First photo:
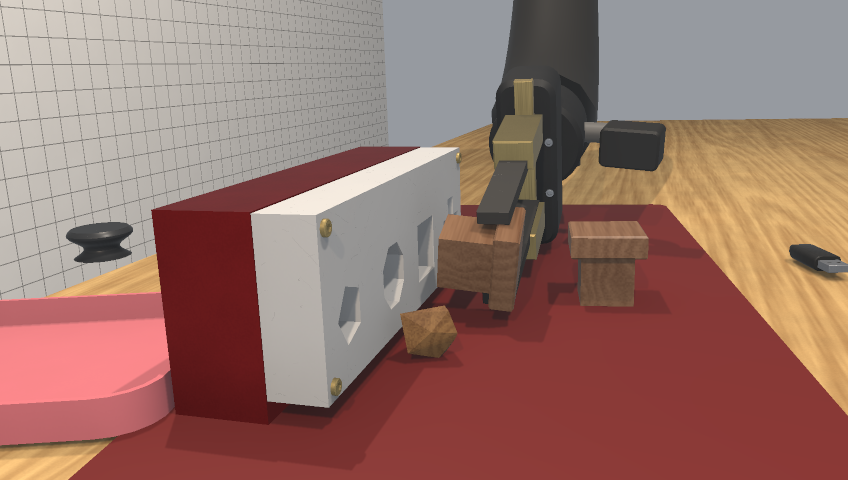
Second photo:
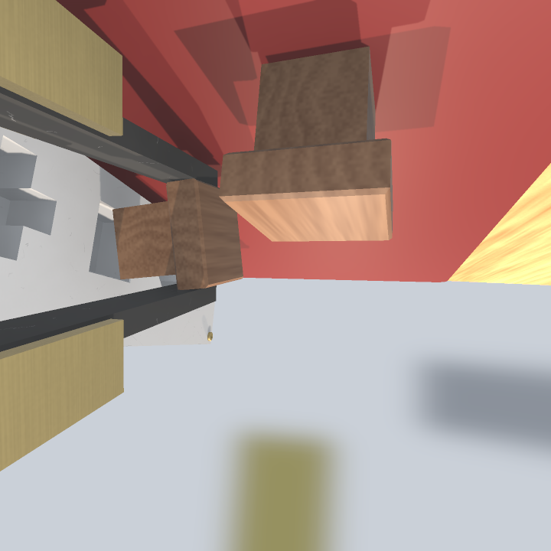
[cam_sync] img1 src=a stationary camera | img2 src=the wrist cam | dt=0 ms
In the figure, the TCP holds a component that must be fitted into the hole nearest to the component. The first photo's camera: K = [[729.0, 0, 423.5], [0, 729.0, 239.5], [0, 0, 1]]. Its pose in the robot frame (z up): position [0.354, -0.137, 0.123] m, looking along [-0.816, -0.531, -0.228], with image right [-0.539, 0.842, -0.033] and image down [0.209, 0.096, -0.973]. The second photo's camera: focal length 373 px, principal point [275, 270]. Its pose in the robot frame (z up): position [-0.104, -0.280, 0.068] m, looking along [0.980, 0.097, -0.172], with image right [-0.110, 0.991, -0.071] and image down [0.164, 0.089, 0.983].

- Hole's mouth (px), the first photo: [426, 247]
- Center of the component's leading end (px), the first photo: [442, 249]
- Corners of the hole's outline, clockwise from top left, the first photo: [417, 226], [432, 215], [434, 266], [419, 281]
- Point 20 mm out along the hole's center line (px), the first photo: [464, 248]
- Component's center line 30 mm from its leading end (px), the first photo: [502, 256]
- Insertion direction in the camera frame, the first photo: [-0.96, -0.03, 0.28]
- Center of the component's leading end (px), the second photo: [137, 244]
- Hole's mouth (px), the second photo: [116, 244]
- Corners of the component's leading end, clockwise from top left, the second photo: [112, 209], [152, 214], [159, 274], [120, 279]
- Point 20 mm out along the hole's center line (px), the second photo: [160, 245]
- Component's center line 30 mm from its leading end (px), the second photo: [203, 237]
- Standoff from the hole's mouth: 8.9 mm
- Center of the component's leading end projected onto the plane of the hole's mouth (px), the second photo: [118, 244]
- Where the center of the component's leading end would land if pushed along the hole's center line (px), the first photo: [425, 249]

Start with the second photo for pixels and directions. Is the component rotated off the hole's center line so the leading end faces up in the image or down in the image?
Down

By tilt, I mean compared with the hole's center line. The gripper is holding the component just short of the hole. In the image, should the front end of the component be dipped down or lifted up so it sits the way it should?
up

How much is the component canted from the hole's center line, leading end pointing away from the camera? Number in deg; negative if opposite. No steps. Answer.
4

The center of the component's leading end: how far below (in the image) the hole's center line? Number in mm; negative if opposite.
-0.2

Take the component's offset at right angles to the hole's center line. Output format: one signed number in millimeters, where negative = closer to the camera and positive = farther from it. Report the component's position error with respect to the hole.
1.6

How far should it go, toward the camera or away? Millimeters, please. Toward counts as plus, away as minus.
+1.6 mm

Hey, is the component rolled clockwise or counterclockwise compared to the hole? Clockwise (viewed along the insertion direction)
Counterclockwise

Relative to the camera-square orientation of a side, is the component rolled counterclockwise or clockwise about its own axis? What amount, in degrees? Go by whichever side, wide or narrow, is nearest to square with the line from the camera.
Clockwise, 4°

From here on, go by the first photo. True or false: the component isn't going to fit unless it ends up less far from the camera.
False

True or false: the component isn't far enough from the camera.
True
